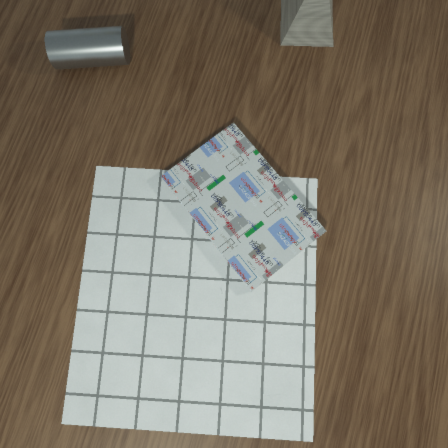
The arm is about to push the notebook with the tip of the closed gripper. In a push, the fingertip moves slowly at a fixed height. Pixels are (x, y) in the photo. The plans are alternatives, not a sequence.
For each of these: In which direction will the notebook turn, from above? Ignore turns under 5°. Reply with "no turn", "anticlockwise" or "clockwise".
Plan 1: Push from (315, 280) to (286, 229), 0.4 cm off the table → anticlockwise
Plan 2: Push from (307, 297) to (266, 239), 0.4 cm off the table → no turn
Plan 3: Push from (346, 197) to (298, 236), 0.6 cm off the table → clockwise
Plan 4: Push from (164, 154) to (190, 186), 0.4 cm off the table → anticlockwise
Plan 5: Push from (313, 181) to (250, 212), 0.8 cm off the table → clockwise
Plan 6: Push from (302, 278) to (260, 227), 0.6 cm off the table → no turn
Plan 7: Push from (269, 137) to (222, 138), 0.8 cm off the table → anticlockwise
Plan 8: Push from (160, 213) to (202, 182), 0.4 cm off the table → clockwise
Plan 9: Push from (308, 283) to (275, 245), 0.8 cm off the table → no turn
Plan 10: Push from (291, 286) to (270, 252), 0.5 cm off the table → no turn
